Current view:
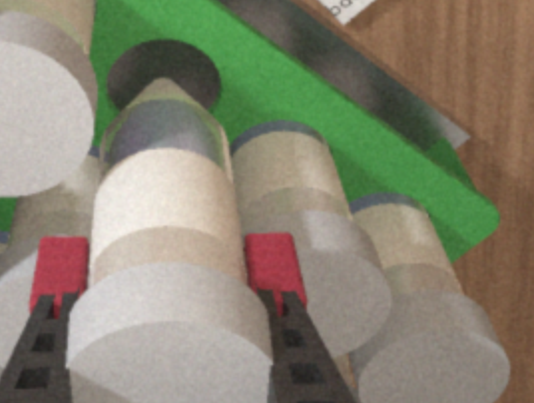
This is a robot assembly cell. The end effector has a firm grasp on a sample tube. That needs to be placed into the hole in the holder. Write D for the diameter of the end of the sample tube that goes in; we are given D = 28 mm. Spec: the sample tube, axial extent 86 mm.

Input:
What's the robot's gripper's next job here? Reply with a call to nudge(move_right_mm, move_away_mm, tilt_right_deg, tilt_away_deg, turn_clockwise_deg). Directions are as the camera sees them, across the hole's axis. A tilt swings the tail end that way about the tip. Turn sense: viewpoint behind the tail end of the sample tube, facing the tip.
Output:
nudge(0.2, 0.0, 0, 0, 0)
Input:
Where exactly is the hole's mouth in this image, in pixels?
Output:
(163, 89)
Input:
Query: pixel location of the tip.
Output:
(162, 90)
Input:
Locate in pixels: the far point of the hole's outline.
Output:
(164, 137)
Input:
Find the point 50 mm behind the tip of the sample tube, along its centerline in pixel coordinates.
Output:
(166, 231)
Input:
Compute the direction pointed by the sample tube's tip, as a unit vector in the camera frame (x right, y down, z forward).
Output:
[-0.01, -0.50, 0.87]
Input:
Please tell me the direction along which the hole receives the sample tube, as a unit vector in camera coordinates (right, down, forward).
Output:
[-0.01, -0.50, 0.87]
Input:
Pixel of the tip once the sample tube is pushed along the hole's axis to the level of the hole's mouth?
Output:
(162, 89)
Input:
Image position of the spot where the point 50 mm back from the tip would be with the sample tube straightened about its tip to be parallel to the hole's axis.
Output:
(166, 231)
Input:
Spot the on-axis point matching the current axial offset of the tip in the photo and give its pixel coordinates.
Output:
(163, 90)
